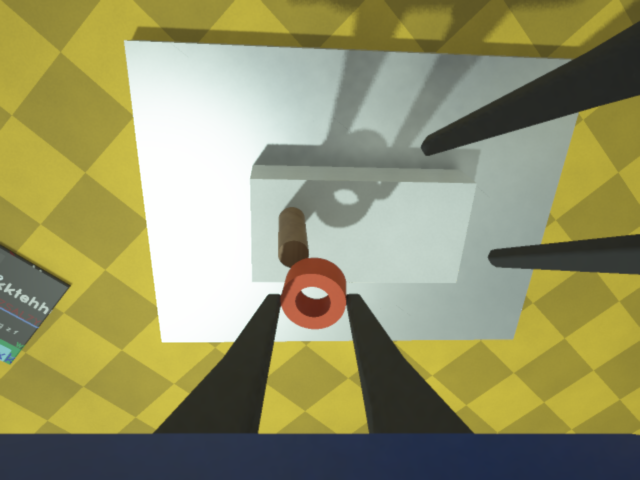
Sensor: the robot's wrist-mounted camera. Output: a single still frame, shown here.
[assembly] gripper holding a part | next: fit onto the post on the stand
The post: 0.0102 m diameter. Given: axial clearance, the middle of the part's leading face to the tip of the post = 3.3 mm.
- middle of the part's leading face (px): (315, 284)
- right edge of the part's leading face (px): (346, 283)
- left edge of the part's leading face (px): (285, 284)
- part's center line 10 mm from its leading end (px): (313, 301)
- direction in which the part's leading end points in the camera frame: [0.09, -0.42, 0.90]
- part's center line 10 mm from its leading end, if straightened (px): (318, 301)
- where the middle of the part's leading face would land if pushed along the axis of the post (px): (315, 279)
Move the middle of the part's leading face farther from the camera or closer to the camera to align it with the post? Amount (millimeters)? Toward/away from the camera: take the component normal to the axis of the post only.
10.0 mm closer
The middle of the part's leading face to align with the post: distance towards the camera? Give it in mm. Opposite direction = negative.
10.0
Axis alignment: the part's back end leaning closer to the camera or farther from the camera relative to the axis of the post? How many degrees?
1° closer
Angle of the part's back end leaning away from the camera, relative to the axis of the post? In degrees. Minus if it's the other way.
-1
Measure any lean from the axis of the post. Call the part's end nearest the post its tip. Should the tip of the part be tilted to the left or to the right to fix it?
The tip should be tilted to the left.
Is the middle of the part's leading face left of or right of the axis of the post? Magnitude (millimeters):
6.3 mm right
